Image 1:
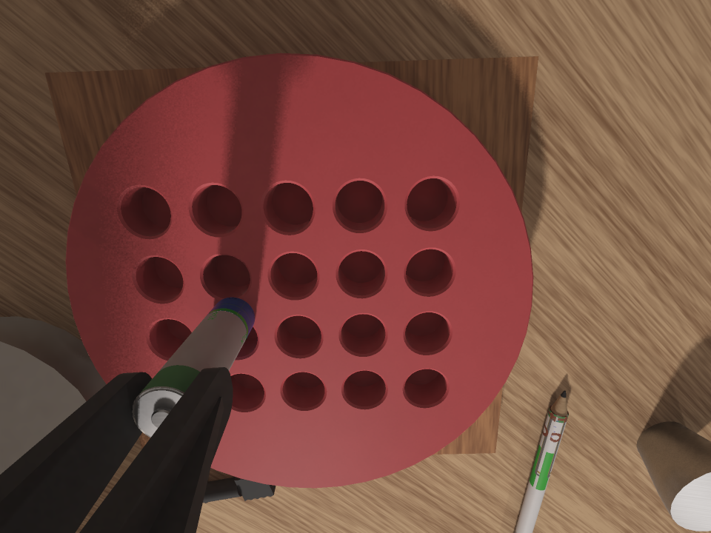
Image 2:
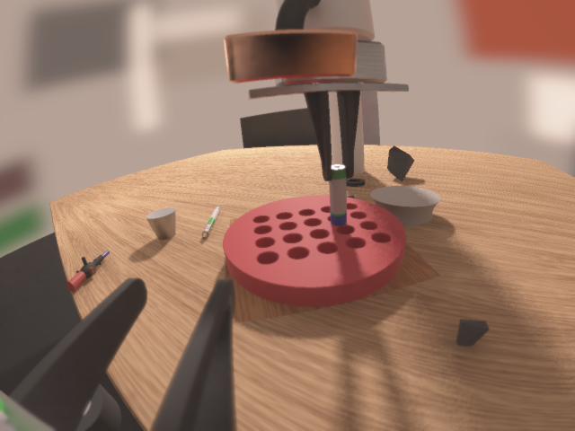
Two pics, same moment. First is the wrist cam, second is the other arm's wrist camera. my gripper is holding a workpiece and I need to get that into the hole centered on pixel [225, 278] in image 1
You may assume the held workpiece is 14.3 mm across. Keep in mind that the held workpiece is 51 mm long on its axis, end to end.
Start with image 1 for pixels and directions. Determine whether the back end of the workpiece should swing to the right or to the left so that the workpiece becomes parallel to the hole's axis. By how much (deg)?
Left, 1°
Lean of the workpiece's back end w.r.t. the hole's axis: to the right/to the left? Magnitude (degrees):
Right, 1°
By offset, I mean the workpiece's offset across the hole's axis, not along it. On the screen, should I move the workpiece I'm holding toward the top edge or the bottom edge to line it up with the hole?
top
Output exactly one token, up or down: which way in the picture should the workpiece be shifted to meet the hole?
up
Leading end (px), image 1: (234, 316)
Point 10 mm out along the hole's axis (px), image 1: (215, 289)
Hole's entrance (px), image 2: (345, 229)
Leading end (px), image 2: (338, 222)
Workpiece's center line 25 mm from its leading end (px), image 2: (338, 195)
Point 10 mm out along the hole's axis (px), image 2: (345, 218)
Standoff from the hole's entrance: 0.3 mm
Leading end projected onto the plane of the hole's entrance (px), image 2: (338, 222)
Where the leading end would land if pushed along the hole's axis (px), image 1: (234, 315)
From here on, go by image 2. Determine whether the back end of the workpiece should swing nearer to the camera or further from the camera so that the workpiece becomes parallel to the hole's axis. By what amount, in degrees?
Further, 1°
